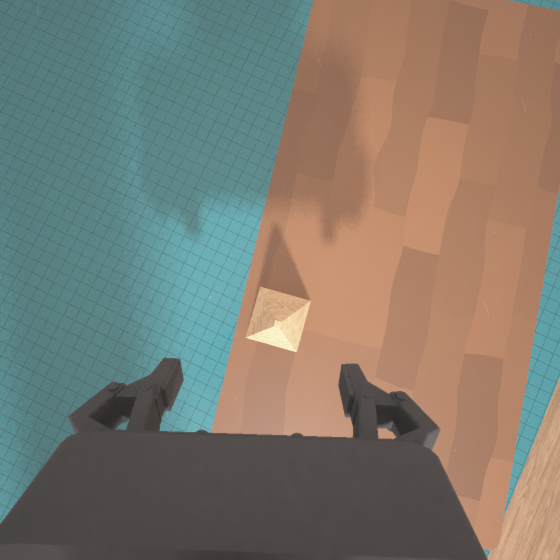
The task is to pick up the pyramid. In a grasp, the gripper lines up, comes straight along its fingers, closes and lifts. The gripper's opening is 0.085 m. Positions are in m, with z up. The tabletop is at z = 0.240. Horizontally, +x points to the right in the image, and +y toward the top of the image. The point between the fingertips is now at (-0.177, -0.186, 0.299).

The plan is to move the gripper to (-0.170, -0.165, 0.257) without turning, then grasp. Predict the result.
It's held firmly, and lifts cleanly.

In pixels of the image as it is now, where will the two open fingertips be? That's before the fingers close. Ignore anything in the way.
(213, 322) and (336, 326)

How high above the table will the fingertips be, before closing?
0.017 m

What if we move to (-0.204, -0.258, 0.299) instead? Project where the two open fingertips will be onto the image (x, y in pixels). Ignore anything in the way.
(128, 508) and (290, 513)

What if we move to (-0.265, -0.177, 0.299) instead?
(21, 351) and (176, 356)

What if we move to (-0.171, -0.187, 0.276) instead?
(205, 360) and (341, 364)

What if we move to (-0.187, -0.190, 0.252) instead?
(192, 357) and (311, 361)

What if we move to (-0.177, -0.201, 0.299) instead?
(181, 396) and (339, 402)

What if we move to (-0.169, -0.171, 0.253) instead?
(217, 330) and (336, 333)

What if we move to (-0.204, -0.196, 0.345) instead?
(67, 426) and (293, 434)

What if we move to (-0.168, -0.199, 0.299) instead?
(198, 393) and (356, 398)
